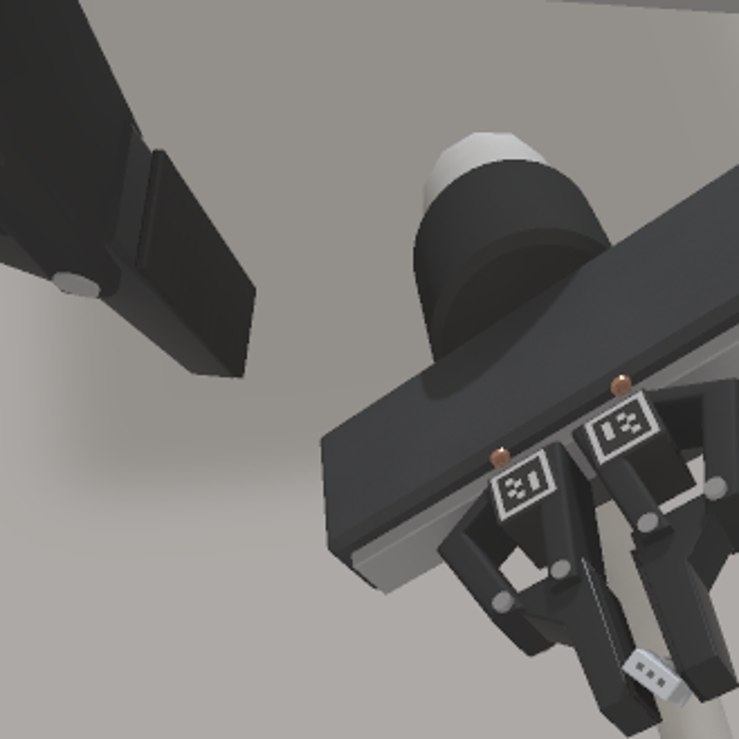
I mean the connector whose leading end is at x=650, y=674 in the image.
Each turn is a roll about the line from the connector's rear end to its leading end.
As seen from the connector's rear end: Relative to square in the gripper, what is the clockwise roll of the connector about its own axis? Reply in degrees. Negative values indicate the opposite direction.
28
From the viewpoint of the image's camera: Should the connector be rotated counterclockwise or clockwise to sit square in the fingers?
Clockwise
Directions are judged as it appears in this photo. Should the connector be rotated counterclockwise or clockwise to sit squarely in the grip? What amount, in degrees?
28° clockwise
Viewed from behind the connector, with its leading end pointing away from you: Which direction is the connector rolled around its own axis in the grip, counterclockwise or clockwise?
Clockwise
